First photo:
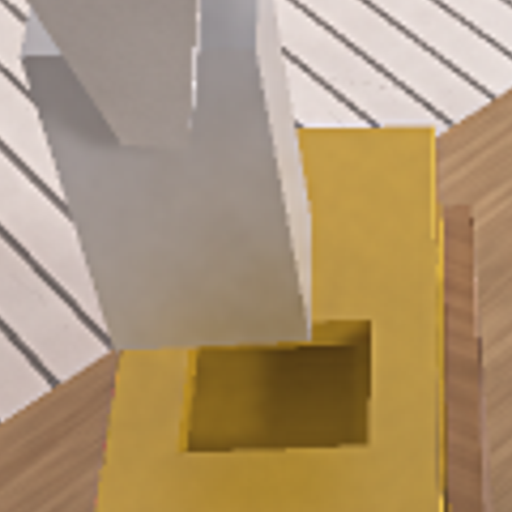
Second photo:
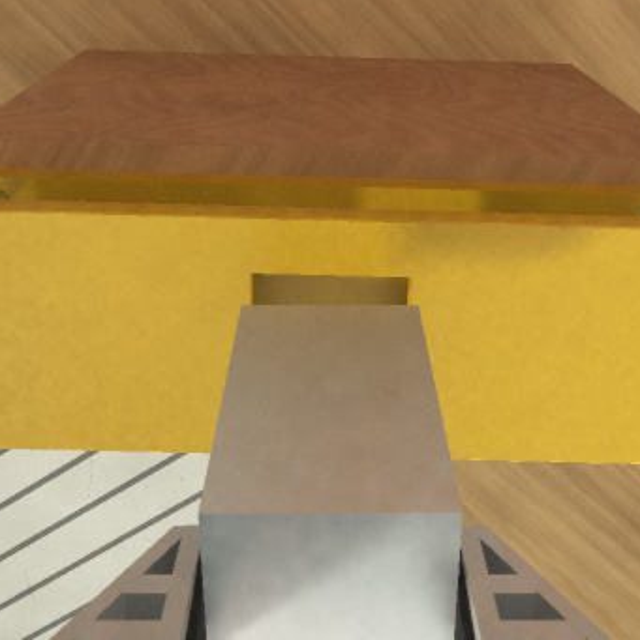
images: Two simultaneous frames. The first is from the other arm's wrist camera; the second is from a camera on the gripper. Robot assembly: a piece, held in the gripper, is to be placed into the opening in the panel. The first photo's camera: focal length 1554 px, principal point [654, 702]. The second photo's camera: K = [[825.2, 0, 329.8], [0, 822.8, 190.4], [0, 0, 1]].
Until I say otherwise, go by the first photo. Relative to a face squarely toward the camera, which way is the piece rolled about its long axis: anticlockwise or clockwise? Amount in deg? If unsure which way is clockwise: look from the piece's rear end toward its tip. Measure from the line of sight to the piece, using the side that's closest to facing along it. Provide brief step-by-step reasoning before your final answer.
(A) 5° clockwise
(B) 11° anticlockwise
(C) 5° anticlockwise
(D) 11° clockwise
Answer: Across its tip, its midline runs from [121, 287] to [311, 278]
Square to the camera, that would run from [122, 299] to [309, 267]
So it's rolled about 11° clockwise
=> D

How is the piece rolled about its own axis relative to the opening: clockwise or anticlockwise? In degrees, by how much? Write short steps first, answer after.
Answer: Across its tip, its midline runs from [121, 287] to [311, 278]
Matched to the opening, that would run from [121, 286] to [310, 280]
So it's rolled about 2° anticlockwise
=> anticlockwise, 2°
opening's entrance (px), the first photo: [277, 383]
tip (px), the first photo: [216, 283]
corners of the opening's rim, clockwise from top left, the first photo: [191, 325], [371, 319], [369, 445], [176, 453]
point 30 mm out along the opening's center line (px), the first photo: [250, 257]
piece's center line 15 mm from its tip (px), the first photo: [200, 213]
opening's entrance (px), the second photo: [329, 345]
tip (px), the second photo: [329, 380]
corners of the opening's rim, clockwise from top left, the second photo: [250, 273], [412, 277], [402, 413], [251, 409]
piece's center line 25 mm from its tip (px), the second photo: [330, 464]
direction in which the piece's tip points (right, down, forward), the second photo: [0.00, -0.35, 0.94]
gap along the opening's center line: 24.6 mm
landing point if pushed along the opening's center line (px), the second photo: [329, 319]
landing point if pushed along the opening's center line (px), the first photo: [241, 385]
